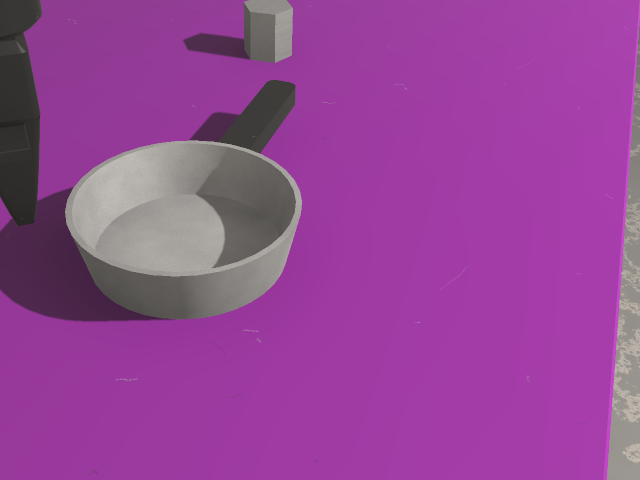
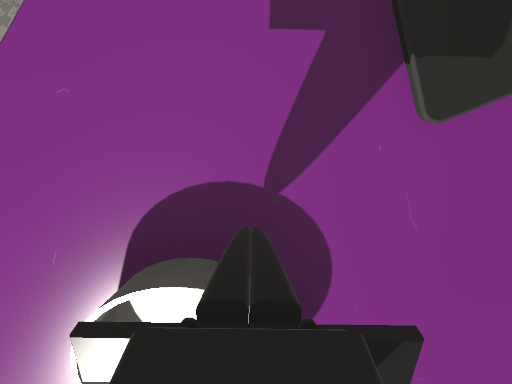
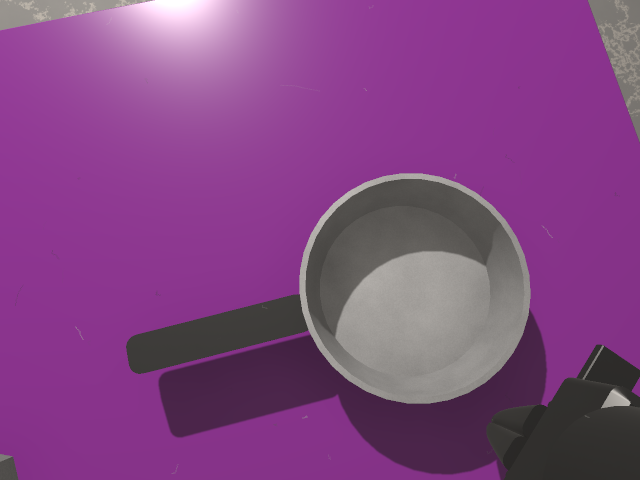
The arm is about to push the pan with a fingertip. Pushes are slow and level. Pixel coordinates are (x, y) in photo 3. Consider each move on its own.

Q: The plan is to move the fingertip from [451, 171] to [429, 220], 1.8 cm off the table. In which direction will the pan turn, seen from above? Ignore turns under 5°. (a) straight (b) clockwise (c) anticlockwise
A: a

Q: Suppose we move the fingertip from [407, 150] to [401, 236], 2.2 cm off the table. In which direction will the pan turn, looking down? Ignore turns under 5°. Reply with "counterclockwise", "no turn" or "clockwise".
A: no turn

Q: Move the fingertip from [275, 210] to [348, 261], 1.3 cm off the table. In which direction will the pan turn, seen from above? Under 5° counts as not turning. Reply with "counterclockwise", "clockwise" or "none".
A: none
